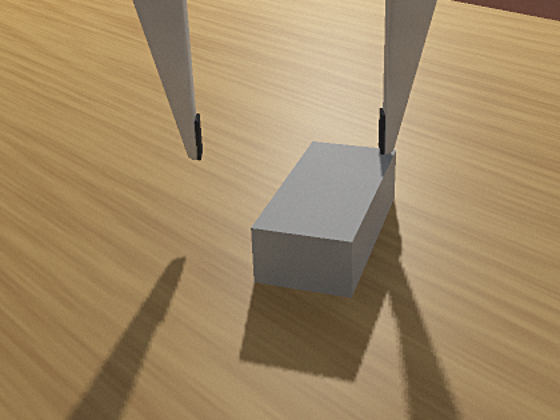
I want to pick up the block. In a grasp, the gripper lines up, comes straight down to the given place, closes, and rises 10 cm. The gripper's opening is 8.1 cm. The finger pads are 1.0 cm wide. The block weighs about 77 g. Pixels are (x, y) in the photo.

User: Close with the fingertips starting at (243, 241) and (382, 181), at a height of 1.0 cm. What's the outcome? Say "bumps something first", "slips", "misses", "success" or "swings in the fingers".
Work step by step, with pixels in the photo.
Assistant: Way in: a finger hits the block at (377, 148).
Answer: bumps something first
